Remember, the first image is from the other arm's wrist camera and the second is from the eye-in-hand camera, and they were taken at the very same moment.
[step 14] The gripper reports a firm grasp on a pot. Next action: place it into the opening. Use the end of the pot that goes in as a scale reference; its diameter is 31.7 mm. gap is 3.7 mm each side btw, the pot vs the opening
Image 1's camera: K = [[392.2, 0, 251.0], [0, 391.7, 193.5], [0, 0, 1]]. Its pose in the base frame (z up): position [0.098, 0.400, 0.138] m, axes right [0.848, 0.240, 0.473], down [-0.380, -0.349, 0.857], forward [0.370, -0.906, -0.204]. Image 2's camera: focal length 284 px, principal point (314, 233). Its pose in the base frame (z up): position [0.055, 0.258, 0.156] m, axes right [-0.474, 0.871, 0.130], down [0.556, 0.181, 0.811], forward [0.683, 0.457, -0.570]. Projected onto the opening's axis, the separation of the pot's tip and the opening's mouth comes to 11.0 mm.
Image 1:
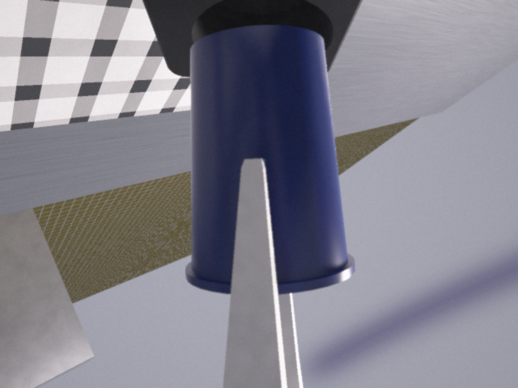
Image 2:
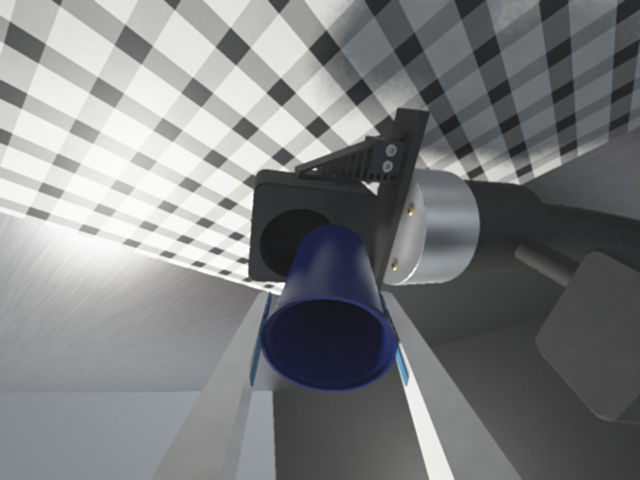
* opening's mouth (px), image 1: (262, 40)
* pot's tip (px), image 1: (256, 49)
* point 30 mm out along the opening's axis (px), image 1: (262, 143)
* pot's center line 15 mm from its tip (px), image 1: (260, 112)
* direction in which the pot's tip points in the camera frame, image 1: [-0.06, -1.00, -0.06]
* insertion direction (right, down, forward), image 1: [0.00, -0.99, 0.17]
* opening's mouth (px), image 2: (299, 245)
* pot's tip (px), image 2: (332, 254)
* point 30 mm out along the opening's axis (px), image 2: (307, 281)
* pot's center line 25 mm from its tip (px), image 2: (330, 289)
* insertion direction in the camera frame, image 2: [-0.16, -0.43, 0.89]
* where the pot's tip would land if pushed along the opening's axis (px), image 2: (327, 243)
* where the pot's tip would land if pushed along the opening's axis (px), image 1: (256, 8)
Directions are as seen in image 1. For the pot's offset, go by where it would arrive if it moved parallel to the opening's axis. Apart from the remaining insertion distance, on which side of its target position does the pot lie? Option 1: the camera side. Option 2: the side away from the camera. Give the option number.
1
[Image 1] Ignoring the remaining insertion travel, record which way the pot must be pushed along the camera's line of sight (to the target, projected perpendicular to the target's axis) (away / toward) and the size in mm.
Away, 14 mm
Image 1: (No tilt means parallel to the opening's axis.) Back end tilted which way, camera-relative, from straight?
Away from the camera.
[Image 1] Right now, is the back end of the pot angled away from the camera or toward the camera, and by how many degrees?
Away from the camera, 13 degrees
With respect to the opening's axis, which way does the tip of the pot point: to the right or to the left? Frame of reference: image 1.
left
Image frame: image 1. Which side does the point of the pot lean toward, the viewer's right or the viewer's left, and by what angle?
The viewer's left, 3°
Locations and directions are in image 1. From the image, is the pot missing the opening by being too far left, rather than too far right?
Yes
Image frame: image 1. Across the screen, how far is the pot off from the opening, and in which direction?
1 mm to the left
